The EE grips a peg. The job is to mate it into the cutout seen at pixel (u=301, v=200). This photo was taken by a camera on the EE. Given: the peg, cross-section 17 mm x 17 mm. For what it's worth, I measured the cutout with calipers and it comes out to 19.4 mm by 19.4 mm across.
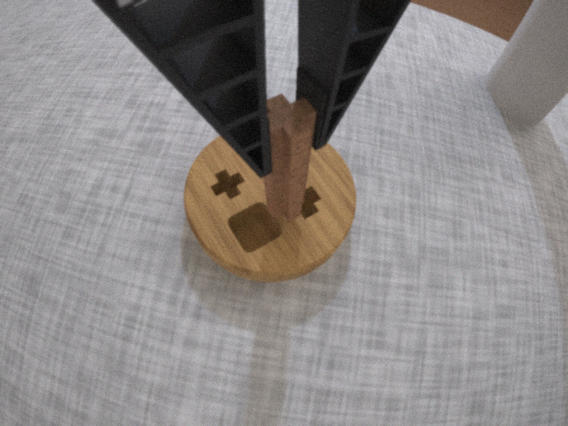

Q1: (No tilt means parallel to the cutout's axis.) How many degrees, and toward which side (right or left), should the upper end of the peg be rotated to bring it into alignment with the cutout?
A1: 4° to the right
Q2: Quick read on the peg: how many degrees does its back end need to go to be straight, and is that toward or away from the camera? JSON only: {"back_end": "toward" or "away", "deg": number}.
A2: {"back_end": "away", "deg": 3}
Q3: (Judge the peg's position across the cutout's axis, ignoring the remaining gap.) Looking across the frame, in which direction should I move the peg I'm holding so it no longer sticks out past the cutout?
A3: To the right.
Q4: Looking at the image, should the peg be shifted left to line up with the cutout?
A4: No
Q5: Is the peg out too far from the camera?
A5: No
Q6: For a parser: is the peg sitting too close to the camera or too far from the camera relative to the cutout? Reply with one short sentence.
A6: It is too close to the camera.
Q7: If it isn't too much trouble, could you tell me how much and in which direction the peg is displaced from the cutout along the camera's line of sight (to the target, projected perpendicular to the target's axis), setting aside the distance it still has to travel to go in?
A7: 8 mm toward the camera
